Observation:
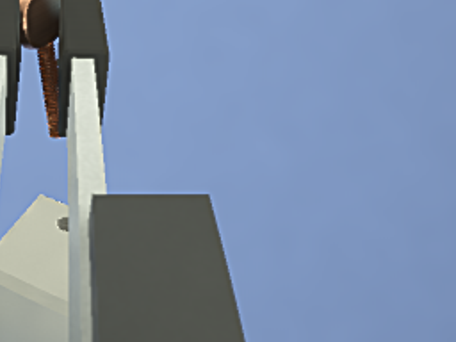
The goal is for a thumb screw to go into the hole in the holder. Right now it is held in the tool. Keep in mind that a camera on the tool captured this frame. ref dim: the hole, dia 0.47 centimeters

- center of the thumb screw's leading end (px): (58, 134)
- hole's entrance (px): (66, 223)
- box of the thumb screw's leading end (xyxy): [49, 131, 67, 138]
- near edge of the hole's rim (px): (66, 230)
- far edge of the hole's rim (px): (67, 216)
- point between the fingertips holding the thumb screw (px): (40, 26)
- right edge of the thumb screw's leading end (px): (67, 133)
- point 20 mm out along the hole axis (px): (73, 160)
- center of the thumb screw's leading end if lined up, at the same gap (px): (75, 135)
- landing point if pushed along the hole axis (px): (51, 222)
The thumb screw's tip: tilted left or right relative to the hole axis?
right
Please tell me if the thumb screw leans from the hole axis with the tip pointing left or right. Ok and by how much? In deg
right, 12°
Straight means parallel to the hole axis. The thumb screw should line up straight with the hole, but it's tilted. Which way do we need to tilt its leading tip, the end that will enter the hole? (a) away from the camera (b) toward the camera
a
